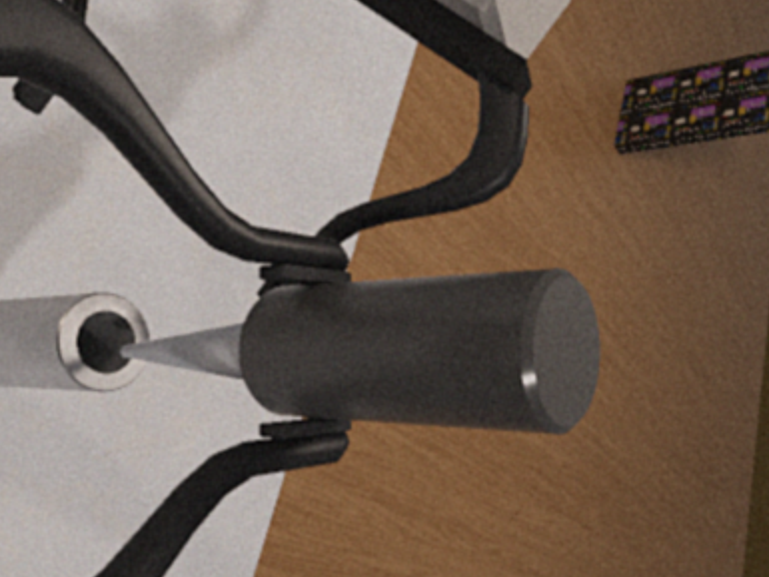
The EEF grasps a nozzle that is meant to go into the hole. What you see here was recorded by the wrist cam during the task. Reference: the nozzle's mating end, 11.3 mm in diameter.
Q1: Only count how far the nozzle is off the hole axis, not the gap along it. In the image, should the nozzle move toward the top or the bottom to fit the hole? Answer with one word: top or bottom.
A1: top
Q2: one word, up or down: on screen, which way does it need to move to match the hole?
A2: up
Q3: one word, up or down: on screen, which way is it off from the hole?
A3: down
